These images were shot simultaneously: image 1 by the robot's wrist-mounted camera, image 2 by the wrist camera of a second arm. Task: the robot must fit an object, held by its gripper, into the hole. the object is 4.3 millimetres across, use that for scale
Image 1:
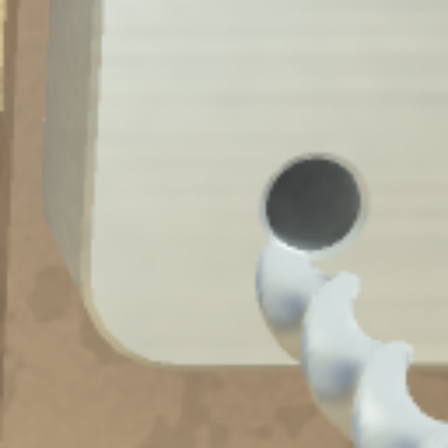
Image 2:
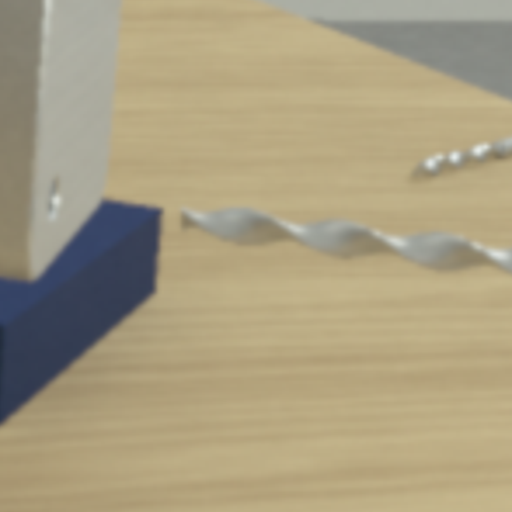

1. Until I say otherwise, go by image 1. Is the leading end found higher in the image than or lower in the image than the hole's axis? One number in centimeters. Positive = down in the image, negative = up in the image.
0.0
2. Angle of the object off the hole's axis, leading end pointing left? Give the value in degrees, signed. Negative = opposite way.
0
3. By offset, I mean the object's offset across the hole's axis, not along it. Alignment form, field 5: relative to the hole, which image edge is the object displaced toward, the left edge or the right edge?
Left edge
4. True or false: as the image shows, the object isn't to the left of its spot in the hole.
False
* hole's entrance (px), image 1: [314, 206]
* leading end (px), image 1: [295, 279]
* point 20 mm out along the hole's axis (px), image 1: [400, 315]
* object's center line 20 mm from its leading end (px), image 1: [388, 411]
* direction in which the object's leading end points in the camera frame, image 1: [0.00, -0.41, 0.91]
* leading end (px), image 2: [182, 218]
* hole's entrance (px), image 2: [54, 197]
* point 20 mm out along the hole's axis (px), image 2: [225, 219]
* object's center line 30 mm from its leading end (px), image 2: [454, 253]
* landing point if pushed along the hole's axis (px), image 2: [47, 201]
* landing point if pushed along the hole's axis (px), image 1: [238, 198]
